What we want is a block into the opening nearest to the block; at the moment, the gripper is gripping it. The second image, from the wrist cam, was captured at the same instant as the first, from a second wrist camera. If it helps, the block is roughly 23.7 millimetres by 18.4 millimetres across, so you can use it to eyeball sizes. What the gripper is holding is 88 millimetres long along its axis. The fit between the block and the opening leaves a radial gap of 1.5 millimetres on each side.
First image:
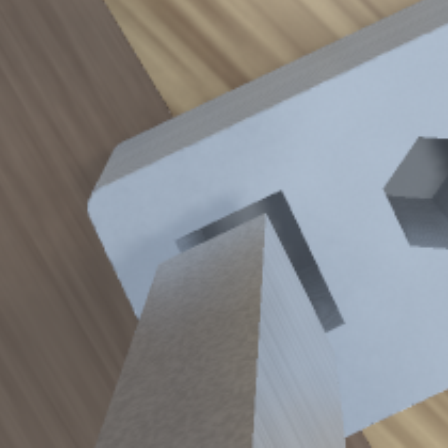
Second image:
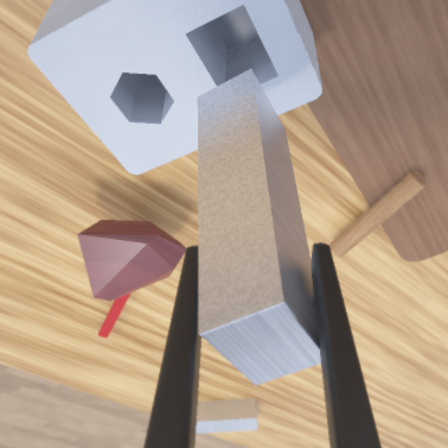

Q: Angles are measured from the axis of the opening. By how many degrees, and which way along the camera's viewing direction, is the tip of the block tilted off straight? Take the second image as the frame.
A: 1.9° away from the camera
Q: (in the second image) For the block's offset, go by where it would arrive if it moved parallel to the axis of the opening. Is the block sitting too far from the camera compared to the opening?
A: Yes
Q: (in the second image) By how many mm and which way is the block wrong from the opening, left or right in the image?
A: 3.3 mm right
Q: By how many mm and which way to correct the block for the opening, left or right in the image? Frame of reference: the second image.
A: 3.3 mm left
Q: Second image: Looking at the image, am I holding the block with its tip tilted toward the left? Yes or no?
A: Yes
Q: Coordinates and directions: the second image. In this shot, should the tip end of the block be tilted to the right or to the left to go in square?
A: It should be tilted to the right.
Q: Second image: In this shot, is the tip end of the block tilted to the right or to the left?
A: It's tilted to the left.
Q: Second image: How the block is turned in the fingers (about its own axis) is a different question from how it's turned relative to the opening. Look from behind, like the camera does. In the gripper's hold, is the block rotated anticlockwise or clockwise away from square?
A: It's rotated anticlockwise by 26.5 degrees.
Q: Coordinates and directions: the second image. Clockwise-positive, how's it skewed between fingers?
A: -26.5°
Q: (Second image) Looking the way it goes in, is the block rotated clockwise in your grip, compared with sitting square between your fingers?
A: No
